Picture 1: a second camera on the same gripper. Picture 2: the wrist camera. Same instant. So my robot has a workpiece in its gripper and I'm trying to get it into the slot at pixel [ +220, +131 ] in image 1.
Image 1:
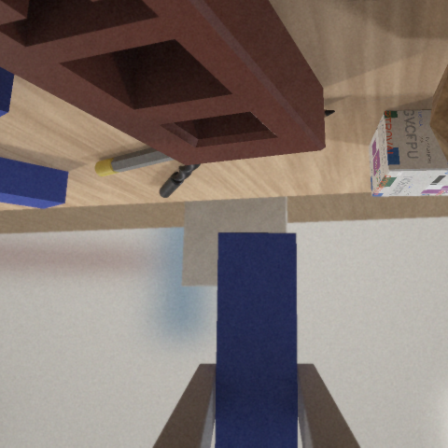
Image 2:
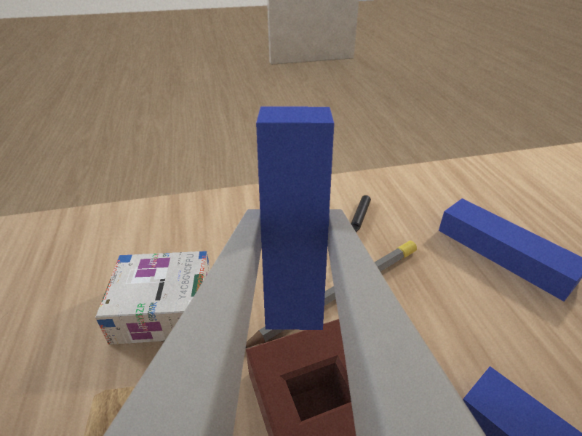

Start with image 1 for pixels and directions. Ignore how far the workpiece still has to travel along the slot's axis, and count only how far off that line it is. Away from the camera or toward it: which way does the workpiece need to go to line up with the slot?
toward
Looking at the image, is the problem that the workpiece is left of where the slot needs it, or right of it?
It's right of it.
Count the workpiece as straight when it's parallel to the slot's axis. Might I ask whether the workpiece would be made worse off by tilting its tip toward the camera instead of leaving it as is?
Yes
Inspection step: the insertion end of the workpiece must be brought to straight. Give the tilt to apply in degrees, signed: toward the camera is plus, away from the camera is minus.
-8°
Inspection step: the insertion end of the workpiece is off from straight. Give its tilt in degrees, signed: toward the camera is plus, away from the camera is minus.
8°
